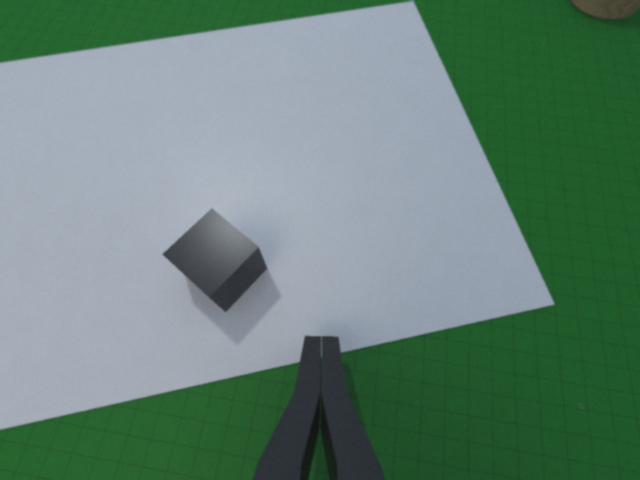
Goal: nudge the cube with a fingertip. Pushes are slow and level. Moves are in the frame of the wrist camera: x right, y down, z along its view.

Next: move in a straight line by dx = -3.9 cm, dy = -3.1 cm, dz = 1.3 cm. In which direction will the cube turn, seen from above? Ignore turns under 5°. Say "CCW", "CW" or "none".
none
